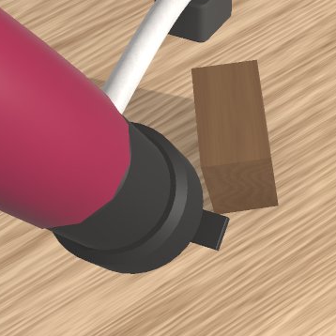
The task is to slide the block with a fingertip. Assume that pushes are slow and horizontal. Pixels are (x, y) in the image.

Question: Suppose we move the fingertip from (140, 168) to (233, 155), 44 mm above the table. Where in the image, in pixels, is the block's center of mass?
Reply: (235, 138)

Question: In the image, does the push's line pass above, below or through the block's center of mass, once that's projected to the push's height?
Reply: Below it

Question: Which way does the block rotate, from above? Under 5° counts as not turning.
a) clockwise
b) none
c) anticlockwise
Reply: c
